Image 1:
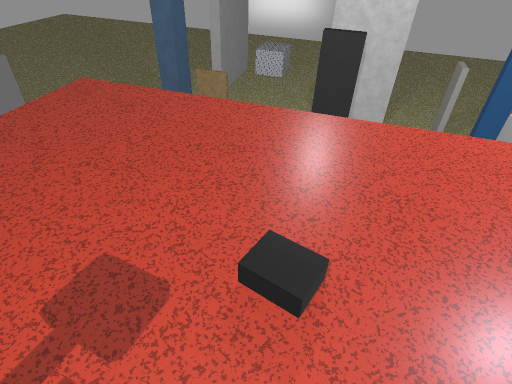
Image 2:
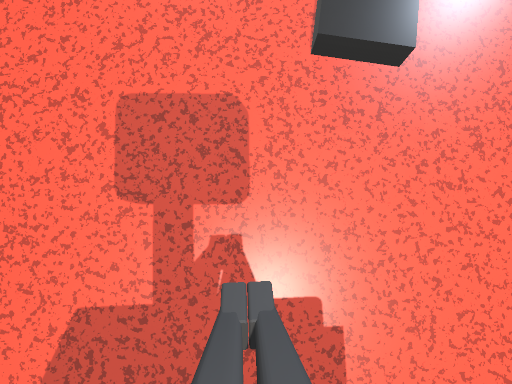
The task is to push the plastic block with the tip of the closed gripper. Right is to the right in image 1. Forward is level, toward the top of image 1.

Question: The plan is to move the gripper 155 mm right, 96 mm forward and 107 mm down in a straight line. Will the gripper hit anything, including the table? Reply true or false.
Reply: true
